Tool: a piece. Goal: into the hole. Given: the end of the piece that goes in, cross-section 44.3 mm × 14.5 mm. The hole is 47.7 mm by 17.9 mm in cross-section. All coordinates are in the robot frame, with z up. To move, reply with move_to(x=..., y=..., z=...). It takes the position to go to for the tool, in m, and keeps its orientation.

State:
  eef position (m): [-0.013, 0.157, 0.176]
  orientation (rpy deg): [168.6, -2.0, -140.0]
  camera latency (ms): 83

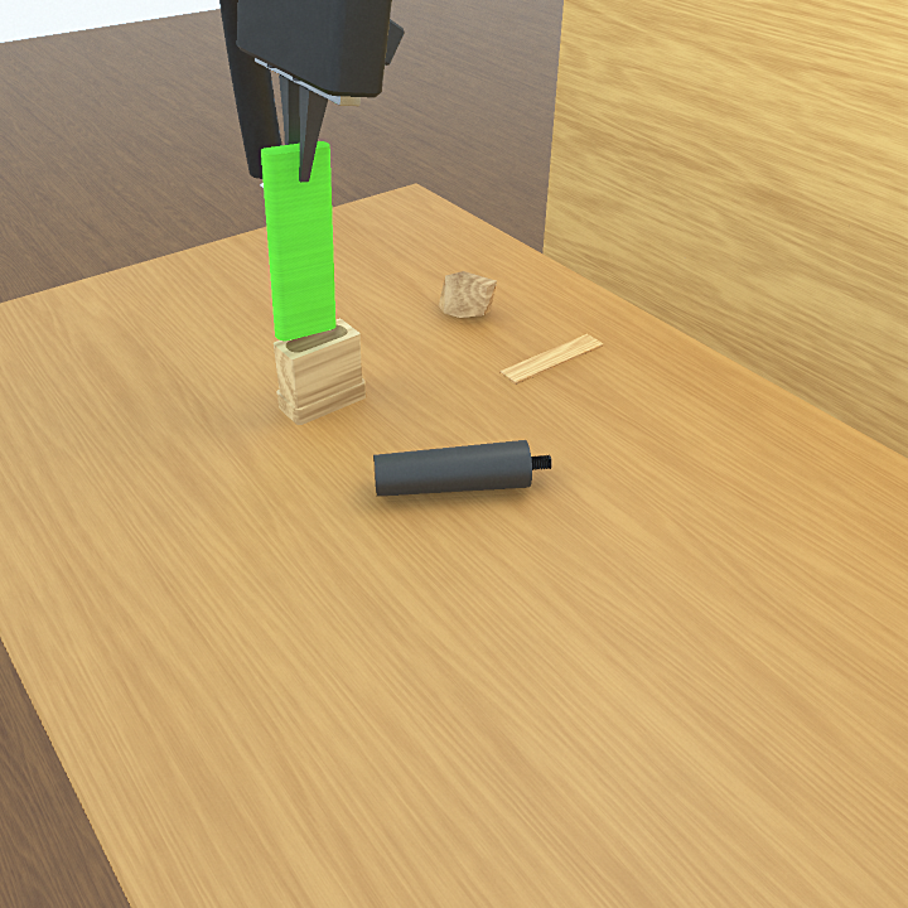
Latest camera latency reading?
83 ms
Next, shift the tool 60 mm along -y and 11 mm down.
move_to(x=-0.013, y=0.097, z=0.165)
